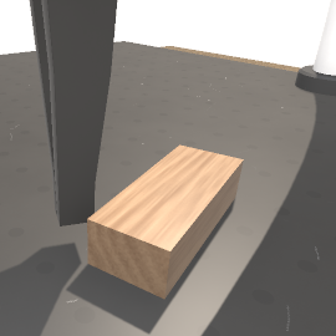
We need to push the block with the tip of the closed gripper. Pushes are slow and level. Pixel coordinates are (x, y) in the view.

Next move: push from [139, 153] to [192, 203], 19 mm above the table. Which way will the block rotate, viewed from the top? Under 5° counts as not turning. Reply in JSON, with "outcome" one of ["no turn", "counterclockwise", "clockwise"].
{"outcome": "clockwise"}
